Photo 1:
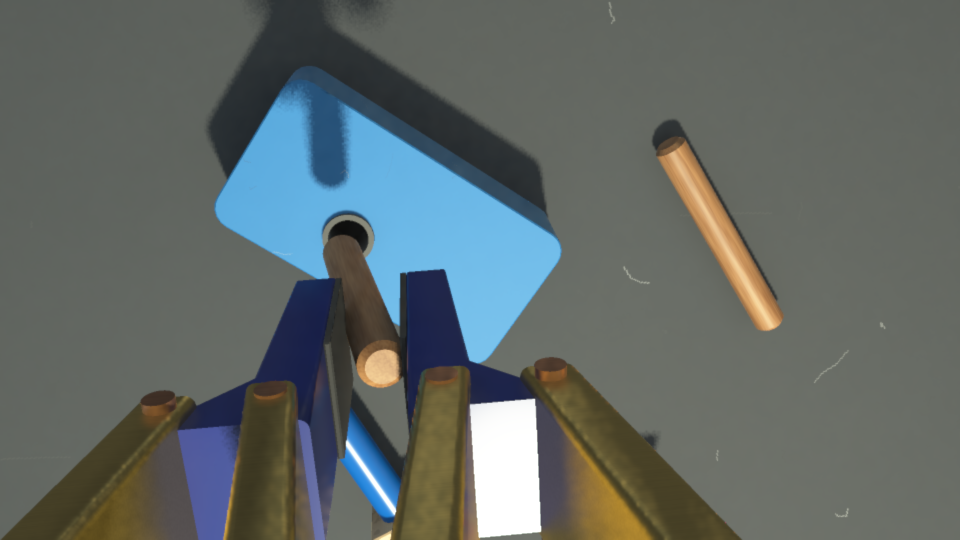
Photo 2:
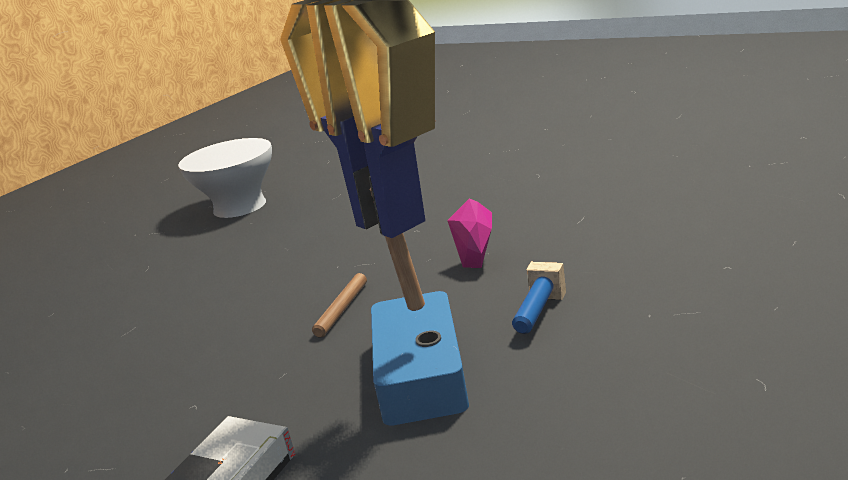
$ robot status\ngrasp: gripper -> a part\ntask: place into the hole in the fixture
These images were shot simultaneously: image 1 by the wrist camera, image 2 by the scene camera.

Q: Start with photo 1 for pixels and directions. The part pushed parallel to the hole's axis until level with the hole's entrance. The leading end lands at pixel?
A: (346, 227)

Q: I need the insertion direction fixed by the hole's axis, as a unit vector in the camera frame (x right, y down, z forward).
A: [-0.08, -0.34, 0.94]

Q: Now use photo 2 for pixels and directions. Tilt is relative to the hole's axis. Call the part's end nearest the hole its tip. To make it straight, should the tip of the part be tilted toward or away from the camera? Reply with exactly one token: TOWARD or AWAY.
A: AWAY

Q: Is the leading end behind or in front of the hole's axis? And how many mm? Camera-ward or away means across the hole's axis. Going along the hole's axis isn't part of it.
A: In front, 2.1 mm

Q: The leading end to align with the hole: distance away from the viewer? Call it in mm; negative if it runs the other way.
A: +2.1

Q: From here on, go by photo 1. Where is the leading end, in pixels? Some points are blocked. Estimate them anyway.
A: (341, 251)

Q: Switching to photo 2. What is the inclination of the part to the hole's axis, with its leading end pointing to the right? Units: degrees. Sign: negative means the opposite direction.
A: +6

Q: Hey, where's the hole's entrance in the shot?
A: (428, 337)

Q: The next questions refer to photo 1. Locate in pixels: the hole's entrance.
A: (348, 239)

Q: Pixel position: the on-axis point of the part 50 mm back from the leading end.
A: (371, 333)

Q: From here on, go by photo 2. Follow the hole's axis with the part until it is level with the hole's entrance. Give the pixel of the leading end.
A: (423, 340)

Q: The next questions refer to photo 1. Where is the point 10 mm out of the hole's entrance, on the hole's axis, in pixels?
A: (346, 252)

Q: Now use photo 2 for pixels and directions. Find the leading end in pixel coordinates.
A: (417, 308)

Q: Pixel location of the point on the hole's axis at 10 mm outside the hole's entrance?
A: (424, 320)

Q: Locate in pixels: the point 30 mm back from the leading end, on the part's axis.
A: (399, 252)

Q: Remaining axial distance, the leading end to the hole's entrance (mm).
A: 19.2 mm
